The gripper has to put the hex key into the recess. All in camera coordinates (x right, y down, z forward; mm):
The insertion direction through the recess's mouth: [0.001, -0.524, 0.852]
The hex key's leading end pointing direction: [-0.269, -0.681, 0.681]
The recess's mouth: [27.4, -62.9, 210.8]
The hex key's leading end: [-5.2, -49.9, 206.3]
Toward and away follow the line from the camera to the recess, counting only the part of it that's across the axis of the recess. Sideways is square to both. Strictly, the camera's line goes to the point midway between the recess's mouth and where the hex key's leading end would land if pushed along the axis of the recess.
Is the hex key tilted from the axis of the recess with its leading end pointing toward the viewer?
Yes
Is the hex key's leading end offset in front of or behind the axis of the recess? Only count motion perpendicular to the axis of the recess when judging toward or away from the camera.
Behind
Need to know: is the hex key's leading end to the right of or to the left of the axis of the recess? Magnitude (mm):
Left, 33.6 mm
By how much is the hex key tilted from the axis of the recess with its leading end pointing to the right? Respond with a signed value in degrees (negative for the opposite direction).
-13
